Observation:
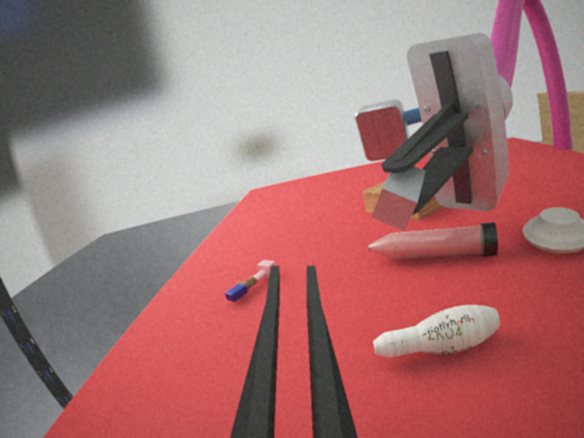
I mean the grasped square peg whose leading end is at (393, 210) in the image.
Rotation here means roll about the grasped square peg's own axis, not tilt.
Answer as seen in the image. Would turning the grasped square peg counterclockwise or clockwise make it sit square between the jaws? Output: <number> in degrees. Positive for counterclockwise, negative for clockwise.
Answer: +30
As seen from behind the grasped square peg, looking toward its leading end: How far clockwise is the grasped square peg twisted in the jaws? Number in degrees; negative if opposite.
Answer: -30
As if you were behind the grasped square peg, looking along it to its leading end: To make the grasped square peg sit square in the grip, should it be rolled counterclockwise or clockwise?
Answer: Clockwise
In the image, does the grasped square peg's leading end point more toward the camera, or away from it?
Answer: Toward
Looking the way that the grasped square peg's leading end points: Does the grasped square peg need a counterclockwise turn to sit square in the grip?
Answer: No
